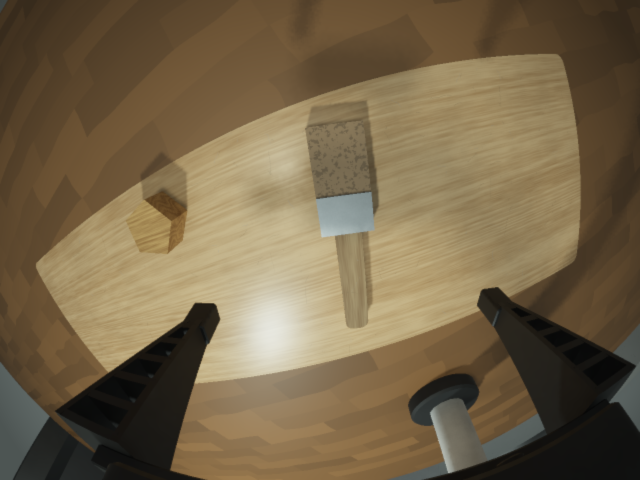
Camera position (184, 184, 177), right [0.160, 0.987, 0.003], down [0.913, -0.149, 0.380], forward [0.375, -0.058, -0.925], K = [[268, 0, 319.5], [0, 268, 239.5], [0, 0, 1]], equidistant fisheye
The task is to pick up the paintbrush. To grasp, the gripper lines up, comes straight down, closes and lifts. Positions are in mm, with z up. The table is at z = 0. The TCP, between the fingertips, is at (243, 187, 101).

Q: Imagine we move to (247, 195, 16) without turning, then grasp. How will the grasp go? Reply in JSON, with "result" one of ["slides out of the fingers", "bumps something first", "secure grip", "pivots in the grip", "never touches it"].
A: {"result": "never touches it"}

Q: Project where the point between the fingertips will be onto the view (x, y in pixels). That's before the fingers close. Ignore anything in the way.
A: (351, 231)

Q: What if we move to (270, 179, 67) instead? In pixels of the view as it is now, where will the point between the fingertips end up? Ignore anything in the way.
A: (336, 312)

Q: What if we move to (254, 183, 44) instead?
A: (337, 264)
